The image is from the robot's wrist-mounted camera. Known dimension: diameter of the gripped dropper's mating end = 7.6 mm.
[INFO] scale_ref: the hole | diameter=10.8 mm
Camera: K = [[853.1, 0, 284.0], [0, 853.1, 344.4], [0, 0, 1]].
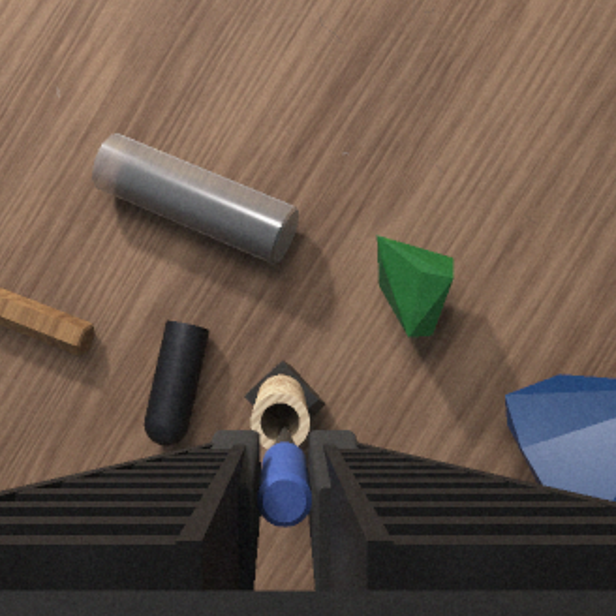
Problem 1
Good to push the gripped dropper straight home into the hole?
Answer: No. Shift the gripped dropper 1.2 mm left. Then guide it straight in.
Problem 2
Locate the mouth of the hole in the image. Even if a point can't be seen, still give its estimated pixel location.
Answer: [280, 422]
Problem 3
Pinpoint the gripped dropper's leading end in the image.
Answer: [284, 430]
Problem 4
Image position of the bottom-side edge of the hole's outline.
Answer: [280, 442]
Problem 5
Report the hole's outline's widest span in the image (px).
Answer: 39 px
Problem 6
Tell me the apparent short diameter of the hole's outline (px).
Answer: 39 px
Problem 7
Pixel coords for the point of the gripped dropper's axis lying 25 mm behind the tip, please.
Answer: [284, 444]
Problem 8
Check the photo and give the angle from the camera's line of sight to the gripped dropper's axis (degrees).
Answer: 7°
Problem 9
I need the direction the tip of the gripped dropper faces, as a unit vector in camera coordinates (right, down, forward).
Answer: [0.00, -0.03, 1.00]
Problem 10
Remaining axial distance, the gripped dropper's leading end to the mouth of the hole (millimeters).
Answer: Unclear from nearly end-on: roughly 0 to 12 mm. A side view would settle it.
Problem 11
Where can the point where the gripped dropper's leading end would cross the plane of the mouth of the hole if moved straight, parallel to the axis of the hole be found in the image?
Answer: [284, 425]
